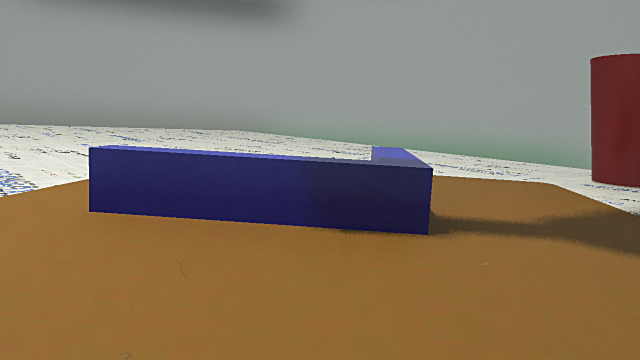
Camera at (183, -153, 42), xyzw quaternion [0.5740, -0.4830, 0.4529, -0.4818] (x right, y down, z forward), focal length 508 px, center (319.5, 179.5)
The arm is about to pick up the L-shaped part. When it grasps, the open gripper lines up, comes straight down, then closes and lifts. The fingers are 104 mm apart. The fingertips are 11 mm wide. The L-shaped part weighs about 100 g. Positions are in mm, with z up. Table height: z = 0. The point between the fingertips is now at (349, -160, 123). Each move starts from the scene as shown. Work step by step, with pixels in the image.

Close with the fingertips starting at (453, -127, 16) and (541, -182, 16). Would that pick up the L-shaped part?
Open fingertips: (331, 166) and (423, 159)
Their height above the table: 16 mm
Way in: clear.
The fingers overlap it by 10 mm from their tips.
They meet a corner or a slope.
That's too steep for friction to hold.
Answer: No.

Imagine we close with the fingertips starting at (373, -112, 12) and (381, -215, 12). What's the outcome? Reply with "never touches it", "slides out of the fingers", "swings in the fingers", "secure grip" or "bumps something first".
Open fingertips: (271, 191) and (545, 208)
Their height above the table: 12 mm
Way in: a finger hits the L-shaped part at (262, 159).
Answer: bumps something first

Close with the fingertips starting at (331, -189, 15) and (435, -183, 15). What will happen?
Open fingertips: (503, 220) and (443, 178)
Their height above the table: 15 mm
Way in: clear.
Between the pads: nothing. They close 9 mm to the side of it.
Answer: The fingers miss it, and close on air.

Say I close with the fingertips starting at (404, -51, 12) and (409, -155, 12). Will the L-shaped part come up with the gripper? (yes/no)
Open fingertips: (157, 171) and (384, 186)
Their height above the table: 12 mm
Way in: a finger hits the L-shaped part at (387, 159).
Answer: no
